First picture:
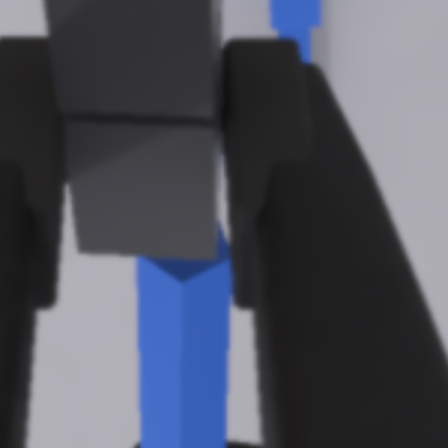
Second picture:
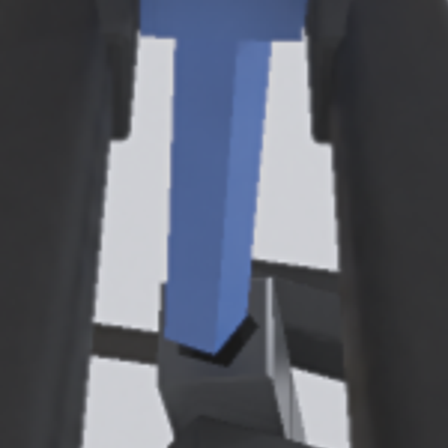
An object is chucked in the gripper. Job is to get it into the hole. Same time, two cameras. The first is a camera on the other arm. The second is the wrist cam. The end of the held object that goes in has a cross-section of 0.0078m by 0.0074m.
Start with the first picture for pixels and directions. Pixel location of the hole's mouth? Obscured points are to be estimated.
(152, 196)

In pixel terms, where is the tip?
(185, 242)

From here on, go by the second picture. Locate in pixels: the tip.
(201, 314)

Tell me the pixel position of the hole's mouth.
(214, 328)

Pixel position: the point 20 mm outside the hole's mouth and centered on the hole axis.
(187, 225)

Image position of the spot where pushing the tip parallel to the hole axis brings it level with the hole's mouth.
(211, 351)

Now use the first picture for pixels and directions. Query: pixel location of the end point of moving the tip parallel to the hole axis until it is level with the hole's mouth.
(182, 195)

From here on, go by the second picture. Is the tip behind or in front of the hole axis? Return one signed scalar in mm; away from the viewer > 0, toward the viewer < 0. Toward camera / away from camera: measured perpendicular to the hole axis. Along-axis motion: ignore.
-2.3

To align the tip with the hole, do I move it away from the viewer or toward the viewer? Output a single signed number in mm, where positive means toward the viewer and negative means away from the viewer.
-2.3

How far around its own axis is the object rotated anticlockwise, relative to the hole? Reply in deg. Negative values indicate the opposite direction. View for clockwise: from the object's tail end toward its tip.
0

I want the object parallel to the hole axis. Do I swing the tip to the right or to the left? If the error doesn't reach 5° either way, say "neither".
right

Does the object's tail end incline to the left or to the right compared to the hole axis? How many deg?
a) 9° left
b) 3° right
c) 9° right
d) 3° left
c

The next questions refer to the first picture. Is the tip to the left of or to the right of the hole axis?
right

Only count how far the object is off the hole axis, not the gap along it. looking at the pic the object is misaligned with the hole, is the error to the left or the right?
to the right
